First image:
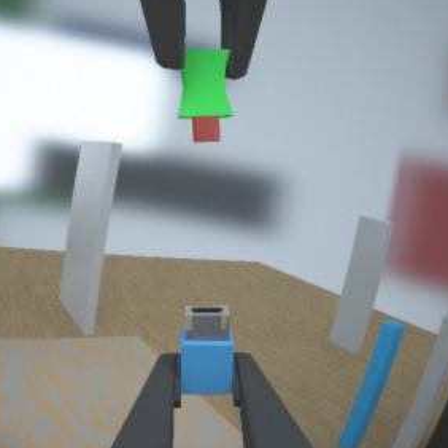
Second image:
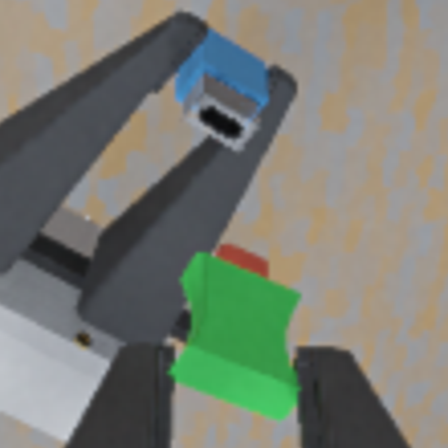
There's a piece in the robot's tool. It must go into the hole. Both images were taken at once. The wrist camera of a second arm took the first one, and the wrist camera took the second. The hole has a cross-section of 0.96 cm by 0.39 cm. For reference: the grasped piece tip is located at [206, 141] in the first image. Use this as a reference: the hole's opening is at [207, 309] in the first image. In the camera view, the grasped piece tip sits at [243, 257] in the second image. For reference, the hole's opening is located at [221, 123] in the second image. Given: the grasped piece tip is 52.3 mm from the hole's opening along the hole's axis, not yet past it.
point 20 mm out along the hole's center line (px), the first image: [207, 248]
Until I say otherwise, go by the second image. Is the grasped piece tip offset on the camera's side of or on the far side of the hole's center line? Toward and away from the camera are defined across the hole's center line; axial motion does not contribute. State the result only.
camera's side
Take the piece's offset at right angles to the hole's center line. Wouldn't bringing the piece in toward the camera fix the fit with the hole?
No
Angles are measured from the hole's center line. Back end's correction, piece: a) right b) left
a
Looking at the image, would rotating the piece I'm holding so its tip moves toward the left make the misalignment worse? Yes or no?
No
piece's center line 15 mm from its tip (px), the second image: [239, 318]
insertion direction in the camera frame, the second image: [0.02, -0.39, 0.92]
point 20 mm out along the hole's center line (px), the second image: [220, 176]
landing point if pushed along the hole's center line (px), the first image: [205, 302]
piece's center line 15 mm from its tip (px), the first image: [204, 94]
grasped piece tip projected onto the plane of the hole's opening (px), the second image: [239, 97]
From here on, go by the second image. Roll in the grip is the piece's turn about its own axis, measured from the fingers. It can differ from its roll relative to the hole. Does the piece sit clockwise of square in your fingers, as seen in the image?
Yes
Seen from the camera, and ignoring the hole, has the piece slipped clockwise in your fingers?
Yes
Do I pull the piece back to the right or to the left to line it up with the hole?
left
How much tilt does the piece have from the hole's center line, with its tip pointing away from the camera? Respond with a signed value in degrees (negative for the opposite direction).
2
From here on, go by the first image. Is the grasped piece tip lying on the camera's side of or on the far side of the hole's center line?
far side
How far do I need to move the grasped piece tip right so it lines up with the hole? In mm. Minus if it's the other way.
0.6
